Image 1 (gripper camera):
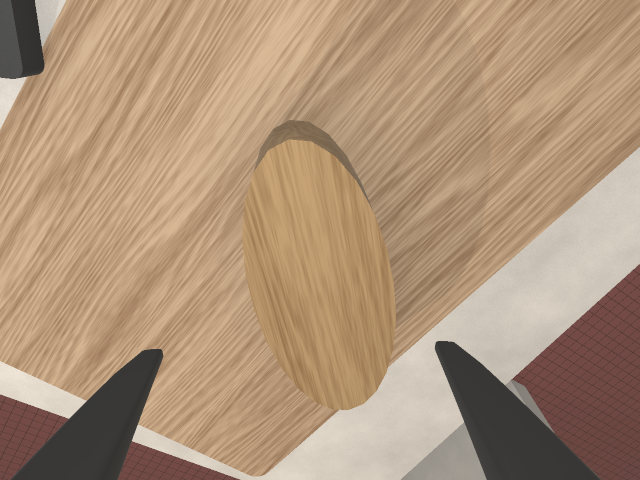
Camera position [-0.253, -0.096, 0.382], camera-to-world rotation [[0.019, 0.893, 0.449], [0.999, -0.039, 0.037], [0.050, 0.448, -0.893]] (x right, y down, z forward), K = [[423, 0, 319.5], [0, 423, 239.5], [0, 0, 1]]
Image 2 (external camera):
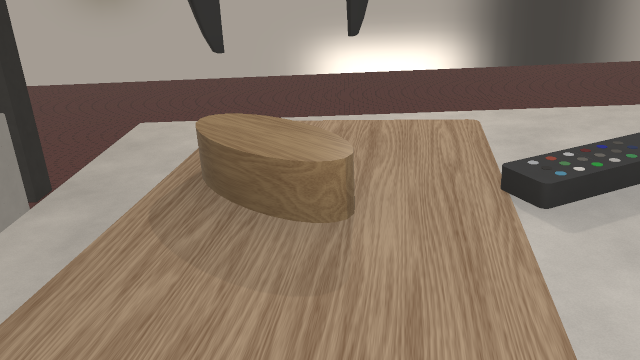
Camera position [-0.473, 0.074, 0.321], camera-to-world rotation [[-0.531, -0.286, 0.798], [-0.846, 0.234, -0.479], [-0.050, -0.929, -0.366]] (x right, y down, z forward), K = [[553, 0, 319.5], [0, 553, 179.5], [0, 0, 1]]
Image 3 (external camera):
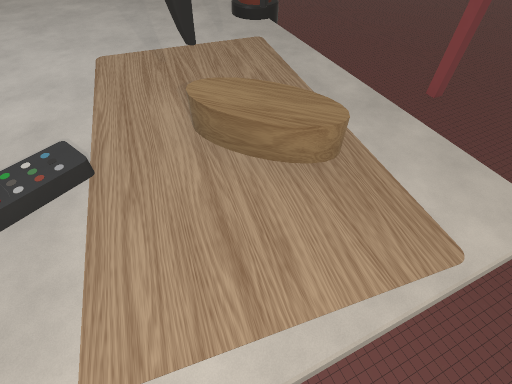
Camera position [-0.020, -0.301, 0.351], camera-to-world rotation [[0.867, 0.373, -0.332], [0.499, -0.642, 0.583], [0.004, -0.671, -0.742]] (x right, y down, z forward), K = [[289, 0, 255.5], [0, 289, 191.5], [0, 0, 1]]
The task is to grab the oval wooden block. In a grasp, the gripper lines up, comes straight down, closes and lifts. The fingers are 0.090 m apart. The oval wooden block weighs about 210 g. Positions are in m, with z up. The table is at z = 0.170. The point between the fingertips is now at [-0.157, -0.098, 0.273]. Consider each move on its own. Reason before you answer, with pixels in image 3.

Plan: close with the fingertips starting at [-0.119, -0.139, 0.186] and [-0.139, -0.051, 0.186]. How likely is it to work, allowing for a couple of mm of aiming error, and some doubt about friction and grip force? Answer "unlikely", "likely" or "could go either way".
Open fingertips: [249, 156] and [275, 103]
Their height above the table: 0.016 m
Way in: clear.
The fingers overlap it by 0.025 m from their tips.
Width at the pads: 0.068 m
Once gripped, the pads press on it head-on.
Weight: about 210 g
Center of mass: [262, 118], 0.005 m horizontally from the middle of where it's gripped
The pads can hold that.
Answer: likely

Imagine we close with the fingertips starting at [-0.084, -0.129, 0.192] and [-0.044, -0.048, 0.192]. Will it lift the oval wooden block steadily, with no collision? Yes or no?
Open fingertips: [291, 158] and [366, 124]
Their height above the table: 0.022 m
Way in: clear.
The fingers overlap it by 0.019 m from their tips.
They meet a corner or a slope.
That's too steep for friction to hold.
Answer: No
